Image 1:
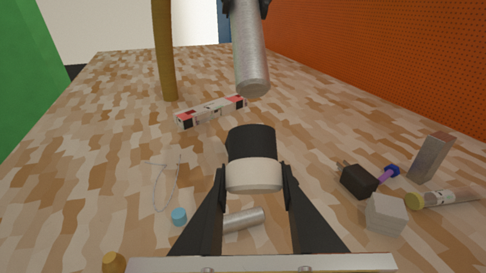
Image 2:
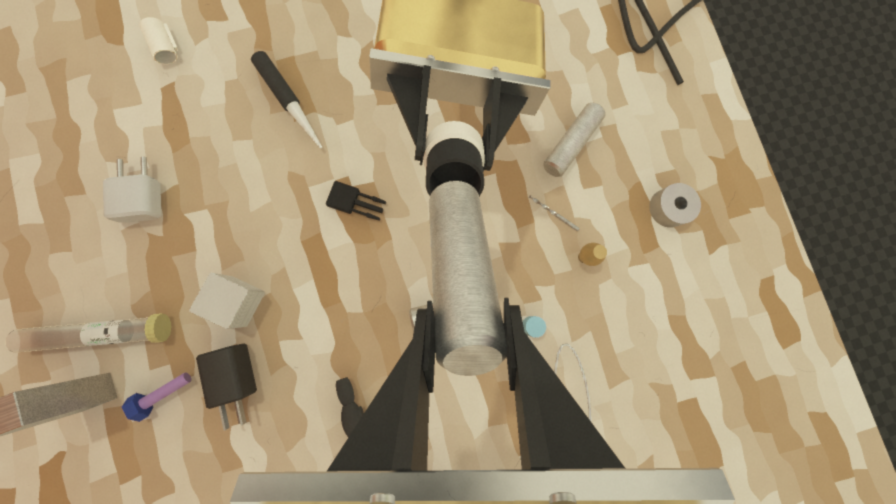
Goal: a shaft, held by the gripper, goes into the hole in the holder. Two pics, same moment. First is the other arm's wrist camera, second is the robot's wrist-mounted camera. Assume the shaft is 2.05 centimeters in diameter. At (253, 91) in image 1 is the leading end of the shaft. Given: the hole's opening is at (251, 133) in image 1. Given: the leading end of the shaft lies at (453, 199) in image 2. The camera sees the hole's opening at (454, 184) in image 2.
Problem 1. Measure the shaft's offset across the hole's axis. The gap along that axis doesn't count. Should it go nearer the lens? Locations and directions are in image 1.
No

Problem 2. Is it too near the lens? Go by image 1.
Yes

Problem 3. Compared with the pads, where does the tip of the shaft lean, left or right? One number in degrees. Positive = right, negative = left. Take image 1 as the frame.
4

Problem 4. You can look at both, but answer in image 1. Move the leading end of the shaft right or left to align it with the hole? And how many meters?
left, 0.0023 m

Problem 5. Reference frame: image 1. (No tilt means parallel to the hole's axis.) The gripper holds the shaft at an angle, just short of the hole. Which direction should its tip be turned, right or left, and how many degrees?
Left, 3 degrees

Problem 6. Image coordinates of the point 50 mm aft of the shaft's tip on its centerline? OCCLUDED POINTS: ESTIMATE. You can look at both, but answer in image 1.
(246, 25)

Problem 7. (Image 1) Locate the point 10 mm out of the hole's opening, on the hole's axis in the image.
(251, 117)

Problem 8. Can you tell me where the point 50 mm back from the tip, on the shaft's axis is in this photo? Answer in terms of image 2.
(465, 295)

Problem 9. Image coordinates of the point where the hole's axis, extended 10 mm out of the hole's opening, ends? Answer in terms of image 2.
(455, 197)

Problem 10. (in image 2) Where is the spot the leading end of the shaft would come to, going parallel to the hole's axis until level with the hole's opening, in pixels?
(453, 168)

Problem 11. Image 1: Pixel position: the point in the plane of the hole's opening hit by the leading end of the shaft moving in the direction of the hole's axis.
(255, 127)
